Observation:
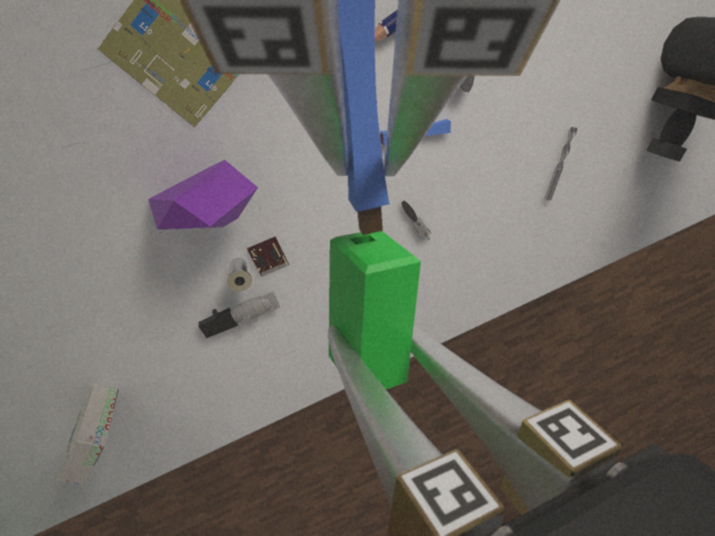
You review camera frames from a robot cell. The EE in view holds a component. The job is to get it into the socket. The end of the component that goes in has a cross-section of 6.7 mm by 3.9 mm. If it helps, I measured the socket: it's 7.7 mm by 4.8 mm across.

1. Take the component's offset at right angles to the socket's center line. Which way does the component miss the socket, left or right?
right

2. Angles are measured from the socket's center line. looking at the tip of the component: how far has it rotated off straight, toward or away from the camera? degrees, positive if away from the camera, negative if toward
+7°

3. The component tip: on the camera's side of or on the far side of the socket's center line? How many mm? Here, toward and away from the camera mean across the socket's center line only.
3.9 mm to the camera's side

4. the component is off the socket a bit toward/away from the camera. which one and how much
toward, 3.9 mm

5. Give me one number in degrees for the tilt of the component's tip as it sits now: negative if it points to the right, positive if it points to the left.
-7°

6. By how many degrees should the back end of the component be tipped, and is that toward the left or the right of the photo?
7°, toward the right.

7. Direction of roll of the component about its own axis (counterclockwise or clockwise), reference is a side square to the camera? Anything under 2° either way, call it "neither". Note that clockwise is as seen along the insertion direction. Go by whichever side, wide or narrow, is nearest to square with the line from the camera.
counterclockwise

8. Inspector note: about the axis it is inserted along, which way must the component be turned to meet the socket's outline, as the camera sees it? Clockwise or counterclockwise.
counterclockwise

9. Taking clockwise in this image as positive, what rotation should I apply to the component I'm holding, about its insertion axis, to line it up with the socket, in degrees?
-12°

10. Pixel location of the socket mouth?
(362, 239)

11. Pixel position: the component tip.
(370, 230)

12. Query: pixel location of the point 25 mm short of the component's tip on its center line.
(364, 155)

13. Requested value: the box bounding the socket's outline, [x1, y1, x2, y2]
[349, 234, 376, 244]

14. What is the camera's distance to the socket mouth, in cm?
15.9 cm

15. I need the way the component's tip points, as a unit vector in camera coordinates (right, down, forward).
[0.09, 0.81, 0.58]

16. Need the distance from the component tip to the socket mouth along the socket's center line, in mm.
5.2

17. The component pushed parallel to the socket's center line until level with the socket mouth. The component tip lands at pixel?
(370, 245)
